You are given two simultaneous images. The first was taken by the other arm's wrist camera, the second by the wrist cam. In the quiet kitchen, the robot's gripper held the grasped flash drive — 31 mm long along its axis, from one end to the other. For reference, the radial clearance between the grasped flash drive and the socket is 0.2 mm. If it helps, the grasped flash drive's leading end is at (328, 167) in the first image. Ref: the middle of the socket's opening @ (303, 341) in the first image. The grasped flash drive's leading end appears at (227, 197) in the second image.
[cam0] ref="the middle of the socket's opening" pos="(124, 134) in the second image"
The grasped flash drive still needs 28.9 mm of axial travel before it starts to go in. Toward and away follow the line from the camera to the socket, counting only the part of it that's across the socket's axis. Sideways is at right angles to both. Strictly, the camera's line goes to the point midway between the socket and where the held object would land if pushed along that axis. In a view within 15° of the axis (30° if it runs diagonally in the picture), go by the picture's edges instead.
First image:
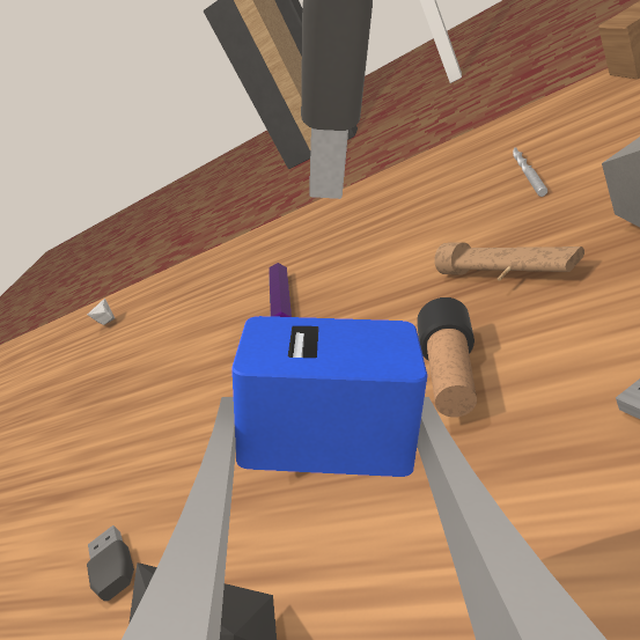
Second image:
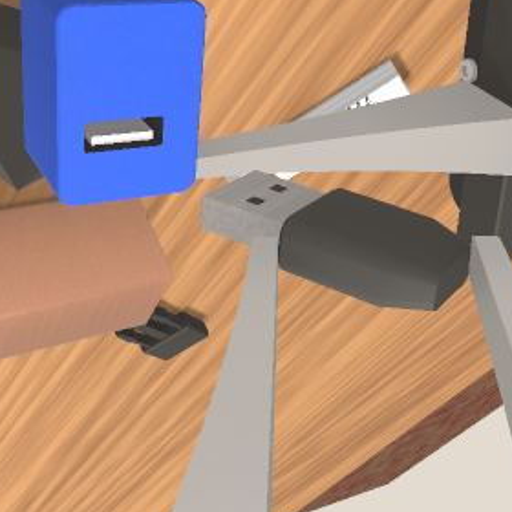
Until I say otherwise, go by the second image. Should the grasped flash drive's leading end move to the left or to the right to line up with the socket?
left
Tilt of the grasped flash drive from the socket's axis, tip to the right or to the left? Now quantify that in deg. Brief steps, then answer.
Tip at (227, 197)
30 mm back along its center line: (443, 274)
If it were straight, that would be at (348, 322)
The difference has a component of 108.8 px to the right
At about 9.11 px/mm, that's 108.8 / 9.11 = 11.9 mm
Its back end leans asin(11.9 / 30) = 23° that way, so its tip points to the left
Final answer: left, 23°
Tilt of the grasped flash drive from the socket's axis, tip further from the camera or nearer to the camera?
nearer
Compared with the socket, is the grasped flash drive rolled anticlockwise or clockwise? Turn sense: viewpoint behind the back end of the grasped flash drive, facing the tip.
clockwise
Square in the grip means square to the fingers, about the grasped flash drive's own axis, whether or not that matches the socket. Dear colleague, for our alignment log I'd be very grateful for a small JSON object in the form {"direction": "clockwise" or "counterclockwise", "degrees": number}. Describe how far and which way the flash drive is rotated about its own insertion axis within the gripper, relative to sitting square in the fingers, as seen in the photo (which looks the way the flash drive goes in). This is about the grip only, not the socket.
{"direction": "clockwise", "degrees": 13}
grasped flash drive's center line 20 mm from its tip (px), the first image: (337, 25)
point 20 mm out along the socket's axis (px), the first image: (306, 223)
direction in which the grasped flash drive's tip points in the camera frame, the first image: [0.02, 0.44, 0.90]
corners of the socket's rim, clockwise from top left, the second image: (84, 123), (163, 115), (162, 145), (84, 153)
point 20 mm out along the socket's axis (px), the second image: (175, 192)
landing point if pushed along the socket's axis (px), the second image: (146, 113)
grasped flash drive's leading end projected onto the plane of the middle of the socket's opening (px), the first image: (321, 350)
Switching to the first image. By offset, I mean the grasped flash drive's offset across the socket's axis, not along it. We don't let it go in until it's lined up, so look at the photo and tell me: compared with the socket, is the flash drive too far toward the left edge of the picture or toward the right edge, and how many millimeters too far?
Toward the right edge, 3.0 mm
